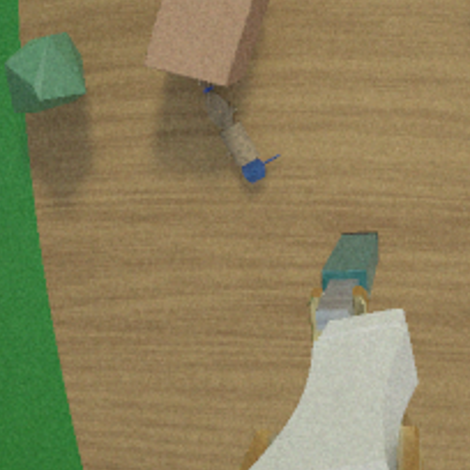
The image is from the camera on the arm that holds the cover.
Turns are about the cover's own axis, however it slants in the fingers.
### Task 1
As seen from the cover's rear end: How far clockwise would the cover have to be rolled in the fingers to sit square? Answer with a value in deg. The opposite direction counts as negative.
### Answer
+9
